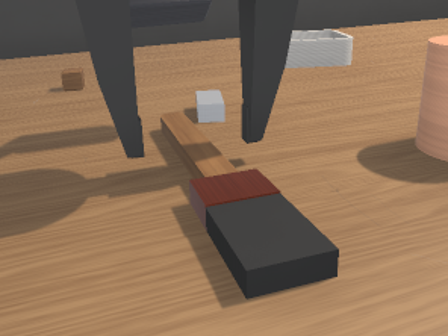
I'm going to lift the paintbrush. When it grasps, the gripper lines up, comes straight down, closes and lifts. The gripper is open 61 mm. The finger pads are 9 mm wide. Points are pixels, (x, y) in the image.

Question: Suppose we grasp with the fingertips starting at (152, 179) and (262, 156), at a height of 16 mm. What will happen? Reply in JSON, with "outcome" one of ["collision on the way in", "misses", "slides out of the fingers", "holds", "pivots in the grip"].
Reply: {"outcome": "misses"}
